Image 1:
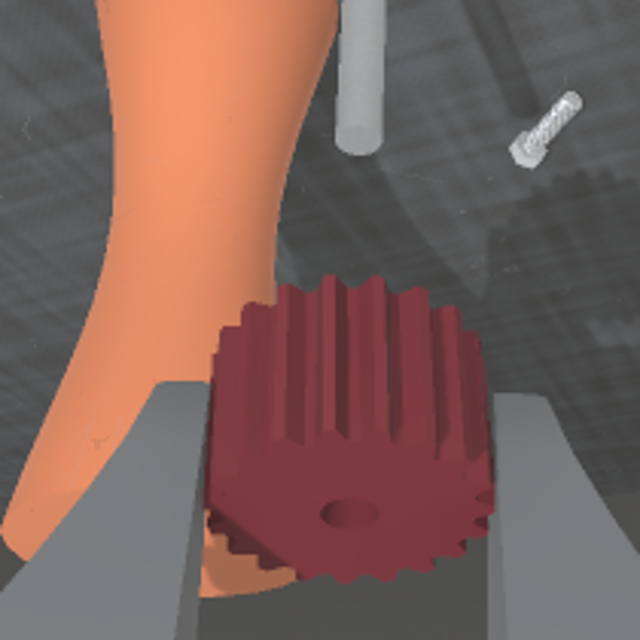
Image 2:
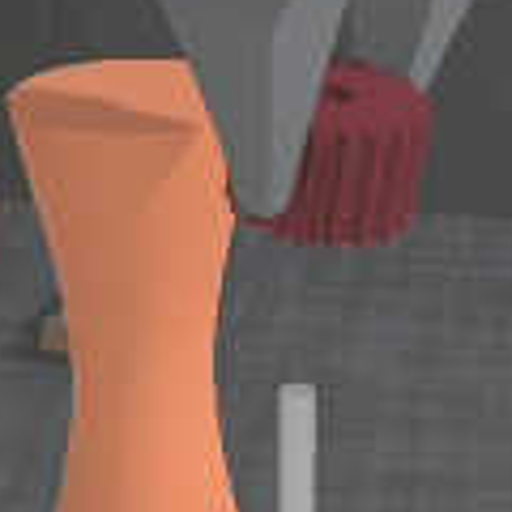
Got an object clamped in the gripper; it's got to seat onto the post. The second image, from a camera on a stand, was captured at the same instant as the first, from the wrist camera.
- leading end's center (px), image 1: (348, 366)
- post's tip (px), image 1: (358, 140)
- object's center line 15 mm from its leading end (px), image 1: (349, 488)
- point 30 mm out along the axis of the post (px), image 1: (349, 368)
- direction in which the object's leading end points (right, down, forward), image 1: [-0.01, -0.83, 0.56]
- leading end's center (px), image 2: (318, 203)
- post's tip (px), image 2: (297, 390)
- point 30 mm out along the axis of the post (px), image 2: (298, 208)
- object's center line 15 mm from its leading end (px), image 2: (331, 111)
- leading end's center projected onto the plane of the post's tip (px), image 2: (316, 395)
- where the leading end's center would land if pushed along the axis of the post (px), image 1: (358, 121)
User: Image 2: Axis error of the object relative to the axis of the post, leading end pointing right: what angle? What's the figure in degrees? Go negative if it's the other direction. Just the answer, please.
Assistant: -7
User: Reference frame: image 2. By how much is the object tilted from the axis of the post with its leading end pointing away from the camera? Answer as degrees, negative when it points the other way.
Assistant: 7
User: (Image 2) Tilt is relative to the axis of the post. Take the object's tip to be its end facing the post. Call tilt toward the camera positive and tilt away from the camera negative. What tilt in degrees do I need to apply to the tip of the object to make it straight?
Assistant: +7°
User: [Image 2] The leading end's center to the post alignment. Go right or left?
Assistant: left
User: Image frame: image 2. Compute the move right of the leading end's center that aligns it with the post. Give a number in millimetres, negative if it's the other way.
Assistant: -3
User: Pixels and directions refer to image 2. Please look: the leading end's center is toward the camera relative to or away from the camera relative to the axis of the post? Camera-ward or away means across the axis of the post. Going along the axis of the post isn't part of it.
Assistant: toward
